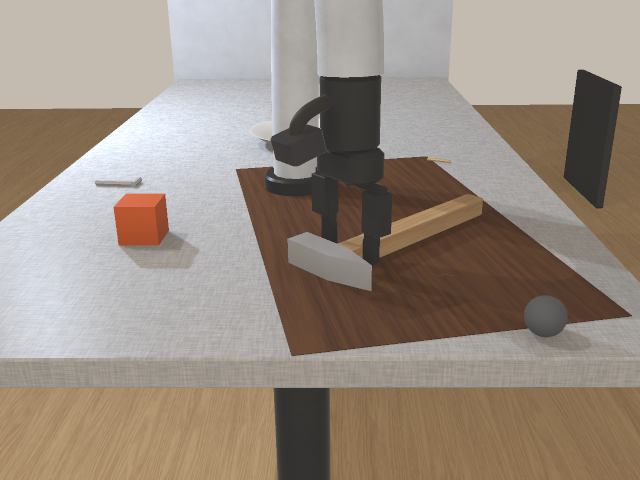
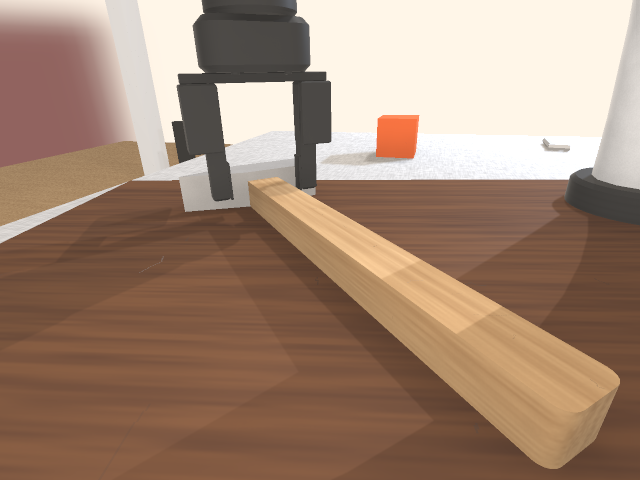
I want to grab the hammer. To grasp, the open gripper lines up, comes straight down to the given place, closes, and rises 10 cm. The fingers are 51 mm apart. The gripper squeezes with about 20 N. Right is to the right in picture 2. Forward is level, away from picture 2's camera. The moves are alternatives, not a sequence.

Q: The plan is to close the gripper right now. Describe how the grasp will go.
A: It's held firmly, and lifts cleanly.

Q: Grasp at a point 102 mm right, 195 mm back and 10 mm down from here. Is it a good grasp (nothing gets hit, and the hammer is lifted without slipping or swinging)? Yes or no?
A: No

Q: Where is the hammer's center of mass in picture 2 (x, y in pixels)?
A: (269, 188)

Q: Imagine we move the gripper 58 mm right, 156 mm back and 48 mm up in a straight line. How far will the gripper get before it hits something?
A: All the way

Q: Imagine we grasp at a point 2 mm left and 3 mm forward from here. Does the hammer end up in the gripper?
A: Yes

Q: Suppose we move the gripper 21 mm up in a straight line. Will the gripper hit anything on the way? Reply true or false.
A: false
